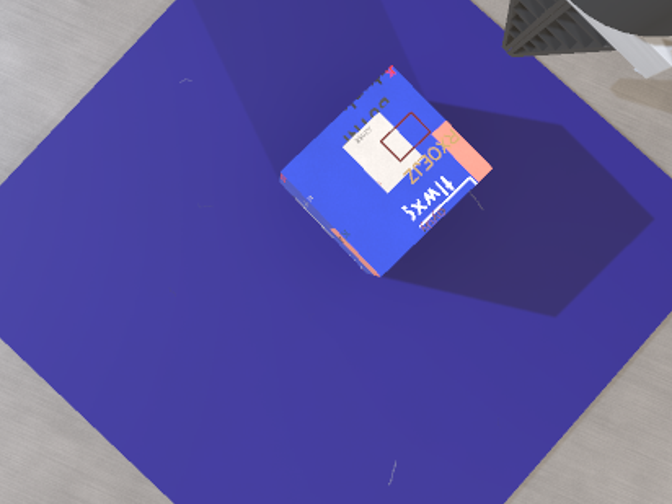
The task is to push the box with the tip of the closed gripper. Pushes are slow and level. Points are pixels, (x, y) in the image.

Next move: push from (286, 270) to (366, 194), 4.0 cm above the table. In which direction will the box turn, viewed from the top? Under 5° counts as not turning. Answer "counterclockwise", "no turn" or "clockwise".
no turn
